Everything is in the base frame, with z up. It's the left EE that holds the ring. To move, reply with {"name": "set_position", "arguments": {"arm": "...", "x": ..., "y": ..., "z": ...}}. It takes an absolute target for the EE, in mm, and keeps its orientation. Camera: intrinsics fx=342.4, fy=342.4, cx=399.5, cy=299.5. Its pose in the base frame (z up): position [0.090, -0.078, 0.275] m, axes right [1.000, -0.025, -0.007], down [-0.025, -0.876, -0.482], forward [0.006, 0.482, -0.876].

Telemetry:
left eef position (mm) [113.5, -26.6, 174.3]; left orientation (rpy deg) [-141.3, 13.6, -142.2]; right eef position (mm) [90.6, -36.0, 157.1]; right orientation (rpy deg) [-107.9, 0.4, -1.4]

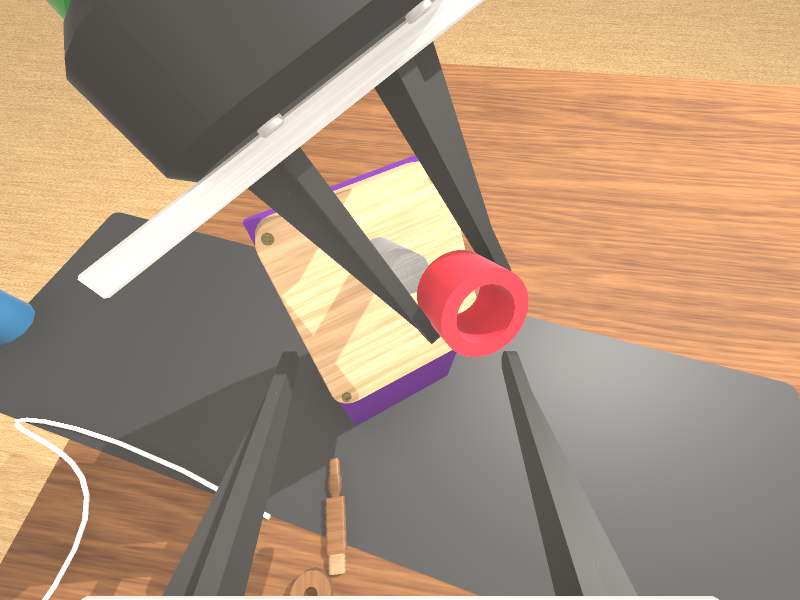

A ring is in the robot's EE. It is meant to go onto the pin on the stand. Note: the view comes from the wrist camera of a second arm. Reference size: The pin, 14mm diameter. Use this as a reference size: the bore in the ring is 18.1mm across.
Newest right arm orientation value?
[-107.9, 0.4, -1.4]
